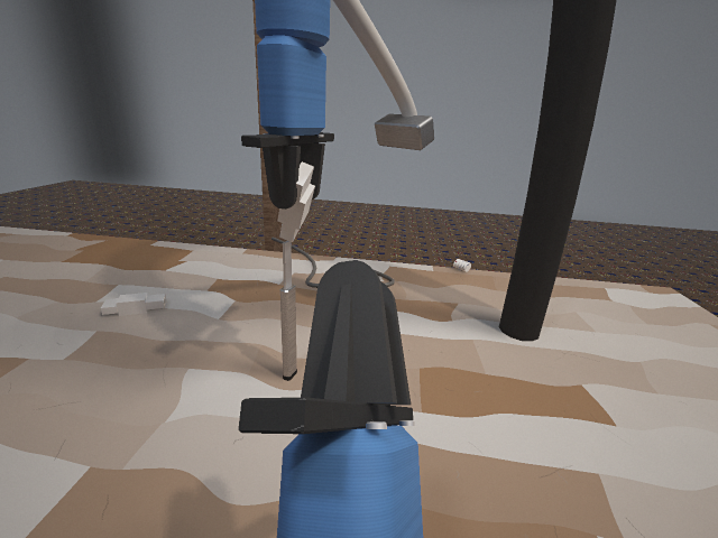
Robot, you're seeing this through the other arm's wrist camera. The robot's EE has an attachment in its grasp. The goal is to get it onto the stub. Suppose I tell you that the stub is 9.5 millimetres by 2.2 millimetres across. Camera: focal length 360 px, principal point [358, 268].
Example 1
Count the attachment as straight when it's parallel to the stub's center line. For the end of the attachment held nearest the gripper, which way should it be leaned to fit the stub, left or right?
left

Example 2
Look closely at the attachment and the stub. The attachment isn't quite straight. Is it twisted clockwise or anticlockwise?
anticlockwise

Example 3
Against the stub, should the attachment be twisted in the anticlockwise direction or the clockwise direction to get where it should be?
clockwise

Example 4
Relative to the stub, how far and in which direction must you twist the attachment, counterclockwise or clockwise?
Twist it 12° clockwise.

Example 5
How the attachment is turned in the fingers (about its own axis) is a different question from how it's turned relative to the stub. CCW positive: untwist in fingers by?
-18°

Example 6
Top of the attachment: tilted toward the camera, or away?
Toward

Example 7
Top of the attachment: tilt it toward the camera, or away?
Away

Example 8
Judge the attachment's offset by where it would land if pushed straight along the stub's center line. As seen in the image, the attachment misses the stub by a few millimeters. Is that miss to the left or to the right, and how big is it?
To the right, 2.9 mm

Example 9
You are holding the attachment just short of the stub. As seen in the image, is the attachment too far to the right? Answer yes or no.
Yes
